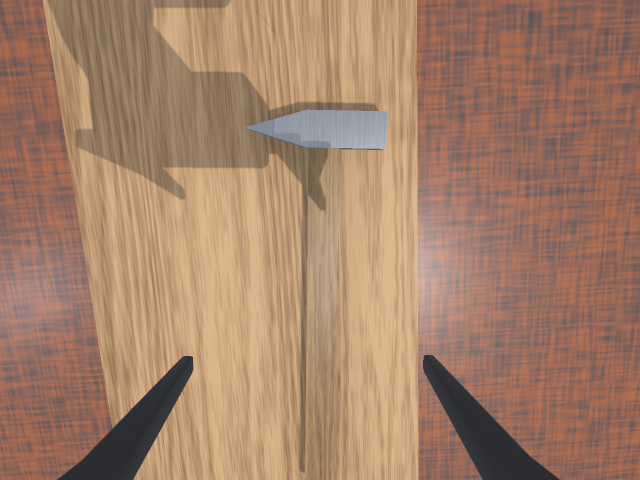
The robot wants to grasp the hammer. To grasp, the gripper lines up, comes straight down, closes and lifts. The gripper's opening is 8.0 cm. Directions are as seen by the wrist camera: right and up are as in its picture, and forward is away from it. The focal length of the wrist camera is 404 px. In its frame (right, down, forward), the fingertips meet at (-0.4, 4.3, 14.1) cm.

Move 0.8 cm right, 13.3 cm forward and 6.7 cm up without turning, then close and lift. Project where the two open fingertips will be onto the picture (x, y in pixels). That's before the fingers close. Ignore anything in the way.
(267, 203) and (385, 204)

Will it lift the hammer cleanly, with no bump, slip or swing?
Yes
